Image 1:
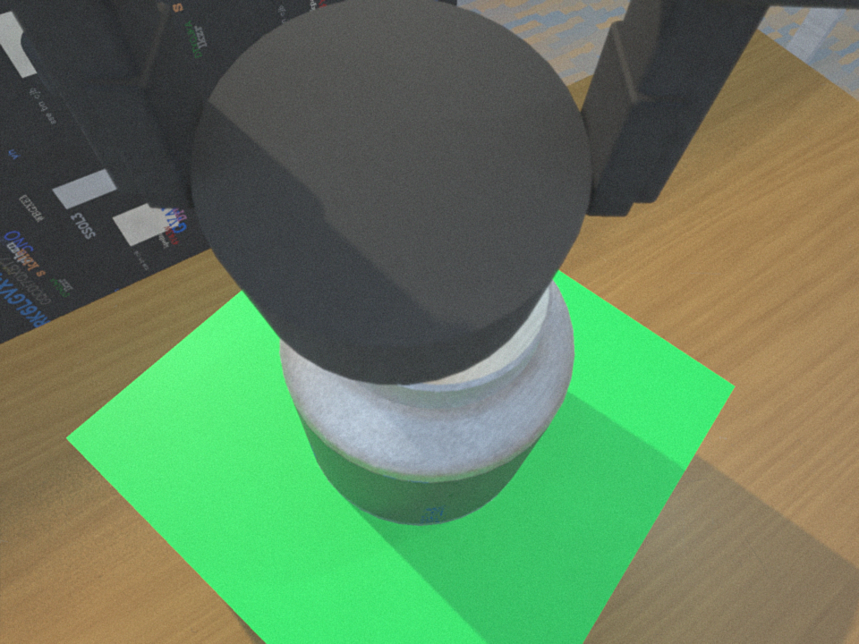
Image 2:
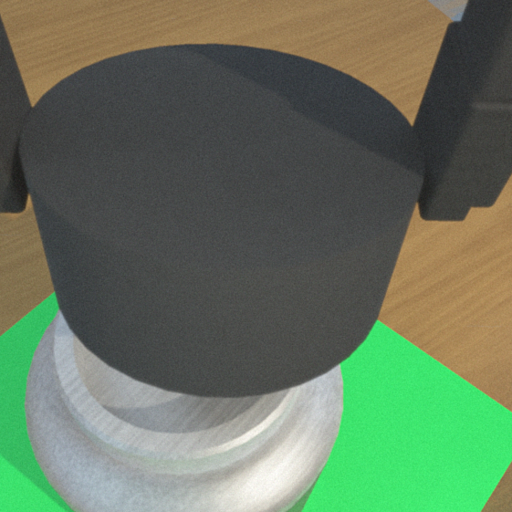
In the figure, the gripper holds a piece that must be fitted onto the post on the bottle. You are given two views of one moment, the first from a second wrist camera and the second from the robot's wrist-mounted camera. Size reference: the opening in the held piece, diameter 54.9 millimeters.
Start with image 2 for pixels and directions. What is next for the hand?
Tilt the piece's back end 3 degrees to the left and 12 degrees nearer to the camera, pivoting on its leading end. Move the piece 8.7 mm to the left and 2.4 mm nearer to the camera. Then guide it straight on.
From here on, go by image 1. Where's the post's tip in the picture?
(435, 278)
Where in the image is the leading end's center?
(397, 233)
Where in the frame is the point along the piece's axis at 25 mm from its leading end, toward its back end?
(393, 159)
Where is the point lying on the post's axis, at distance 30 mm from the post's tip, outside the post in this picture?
(446, 185)
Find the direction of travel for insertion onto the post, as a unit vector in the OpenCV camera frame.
[-0.06, 0.49, 0.87]
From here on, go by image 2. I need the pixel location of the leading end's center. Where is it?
(222, 264)
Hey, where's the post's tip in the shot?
(181, 332)
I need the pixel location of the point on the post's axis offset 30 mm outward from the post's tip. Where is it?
(169, 243)
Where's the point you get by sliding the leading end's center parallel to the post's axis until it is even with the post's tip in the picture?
(222, 319)
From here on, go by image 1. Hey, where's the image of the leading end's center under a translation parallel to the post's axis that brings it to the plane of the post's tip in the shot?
(396, 289)
